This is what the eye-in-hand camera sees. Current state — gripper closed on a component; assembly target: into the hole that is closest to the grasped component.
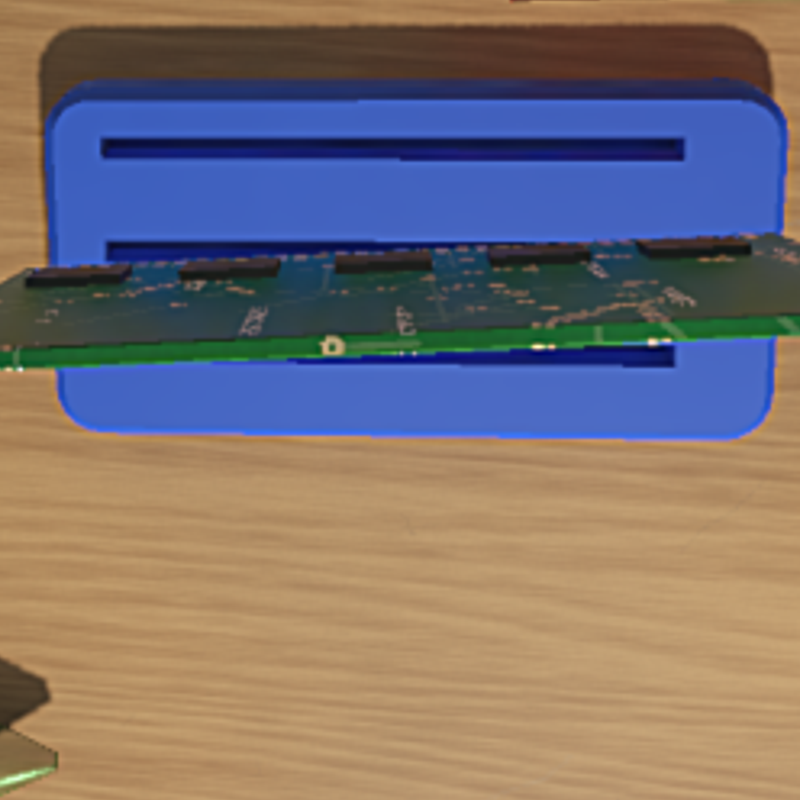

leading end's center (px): [396, 258]
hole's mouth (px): [389, 148]
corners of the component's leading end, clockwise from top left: [43, 266], [757, 233], [758, 249], [44, 282]
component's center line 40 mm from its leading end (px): [409, 323]
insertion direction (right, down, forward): [0.06, -0.20, 0.98]
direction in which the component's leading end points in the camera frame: [0.05, 0.00, 1.00]
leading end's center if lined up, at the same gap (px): [396, 260]
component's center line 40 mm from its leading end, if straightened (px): [406, 433]
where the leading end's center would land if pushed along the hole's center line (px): [389, 146]
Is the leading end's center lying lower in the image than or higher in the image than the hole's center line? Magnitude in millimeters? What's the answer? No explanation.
higher, 0.2 mm
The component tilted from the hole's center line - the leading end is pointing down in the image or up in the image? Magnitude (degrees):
down, 11.8°
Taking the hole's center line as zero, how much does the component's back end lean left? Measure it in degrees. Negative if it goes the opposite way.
-0.1
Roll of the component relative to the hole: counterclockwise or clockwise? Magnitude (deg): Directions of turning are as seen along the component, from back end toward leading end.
counterclockwise, 3.0°
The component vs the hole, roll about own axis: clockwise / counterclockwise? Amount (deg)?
counterclockwise, 3.0°
